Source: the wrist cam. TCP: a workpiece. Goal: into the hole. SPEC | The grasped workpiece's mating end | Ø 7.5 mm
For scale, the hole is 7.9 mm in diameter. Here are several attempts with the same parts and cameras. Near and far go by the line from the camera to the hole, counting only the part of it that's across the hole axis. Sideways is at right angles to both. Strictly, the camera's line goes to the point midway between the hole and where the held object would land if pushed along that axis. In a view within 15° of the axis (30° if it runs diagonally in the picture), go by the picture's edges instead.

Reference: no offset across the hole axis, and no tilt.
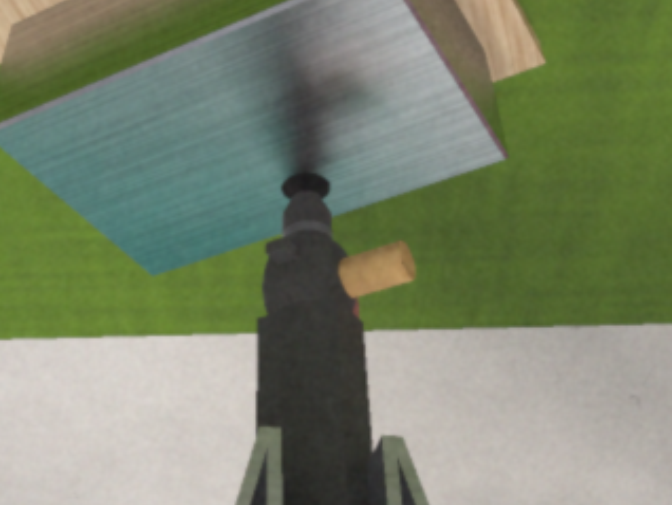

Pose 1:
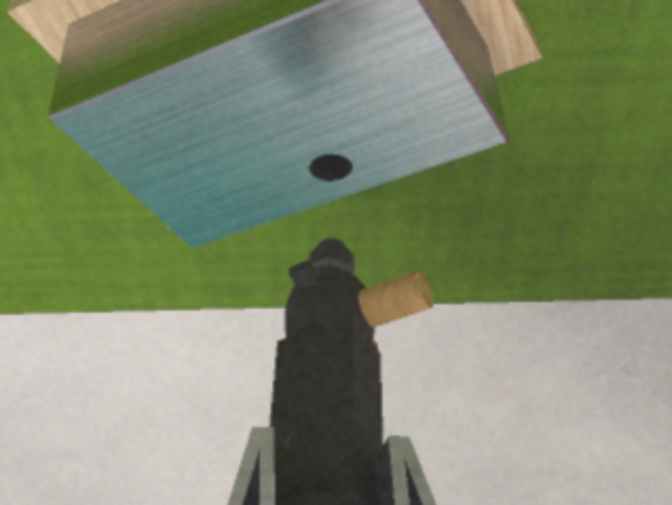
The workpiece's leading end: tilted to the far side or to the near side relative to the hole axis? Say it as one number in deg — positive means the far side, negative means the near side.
+15

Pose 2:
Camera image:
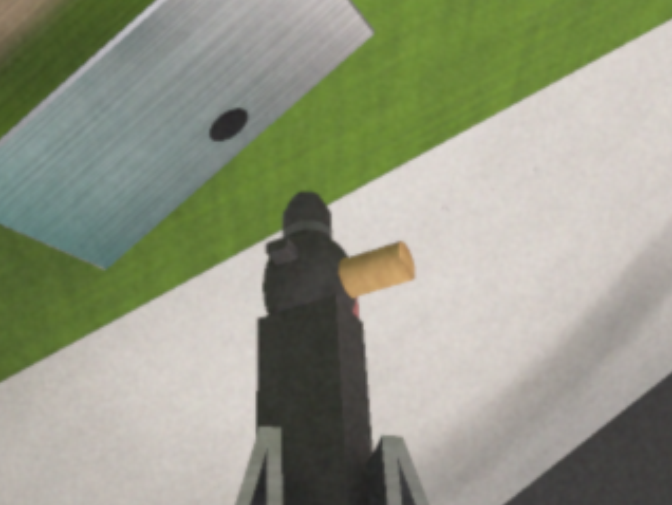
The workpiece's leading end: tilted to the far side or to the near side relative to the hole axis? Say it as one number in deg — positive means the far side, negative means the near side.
+14

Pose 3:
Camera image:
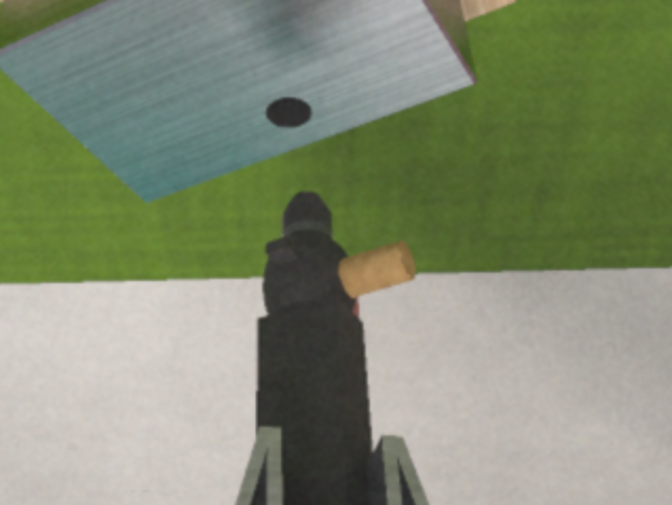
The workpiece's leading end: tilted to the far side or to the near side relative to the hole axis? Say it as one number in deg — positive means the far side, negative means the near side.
0

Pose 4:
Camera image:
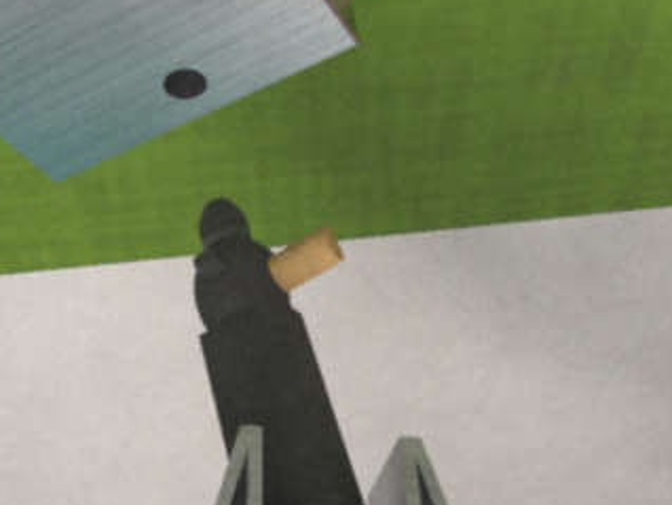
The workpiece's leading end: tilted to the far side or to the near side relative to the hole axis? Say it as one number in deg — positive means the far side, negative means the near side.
+1

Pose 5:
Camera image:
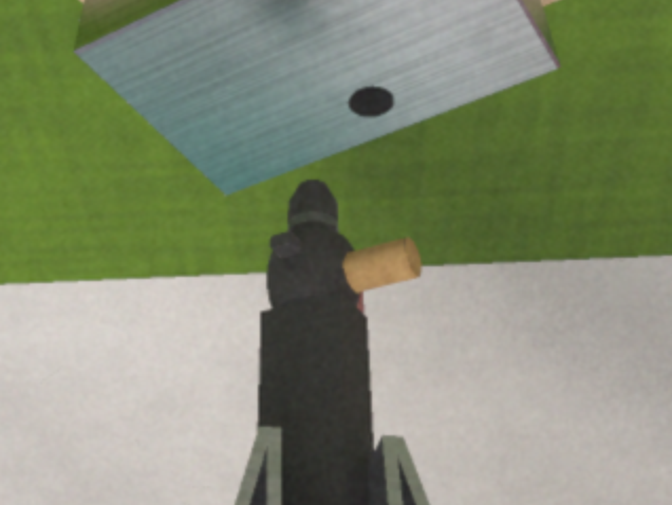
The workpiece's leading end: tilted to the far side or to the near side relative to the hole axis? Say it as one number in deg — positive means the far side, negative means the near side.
-4

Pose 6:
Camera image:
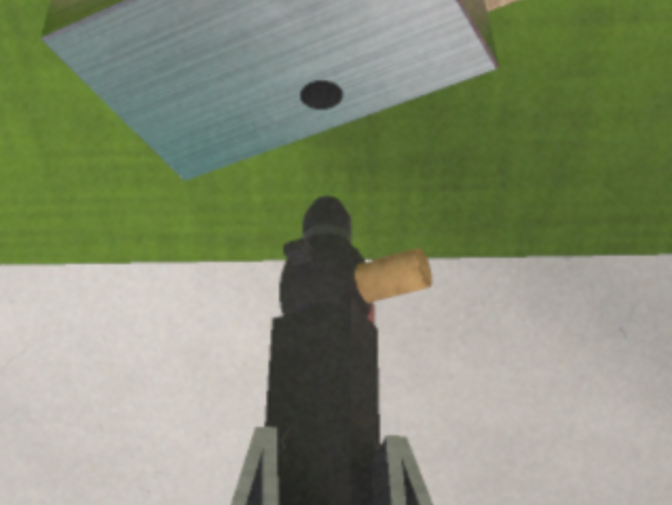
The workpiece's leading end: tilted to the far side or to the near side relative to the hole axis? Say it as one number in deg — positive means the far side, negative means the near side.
+1

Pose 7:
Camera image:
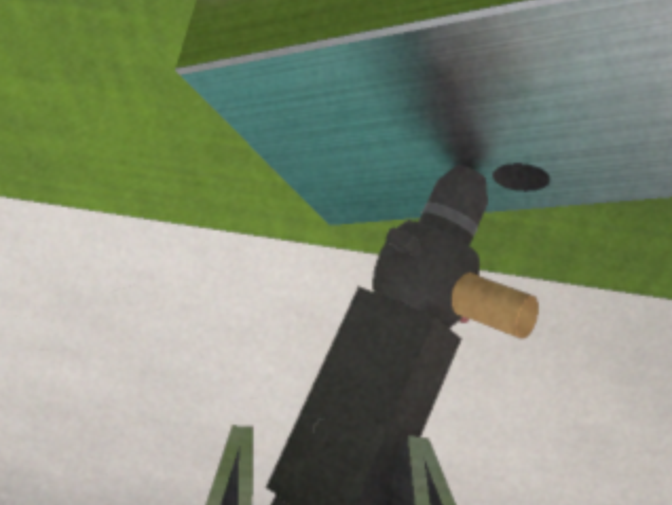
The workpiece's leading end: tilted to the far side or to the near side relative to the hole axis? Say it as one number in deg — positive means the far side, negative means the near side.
-13
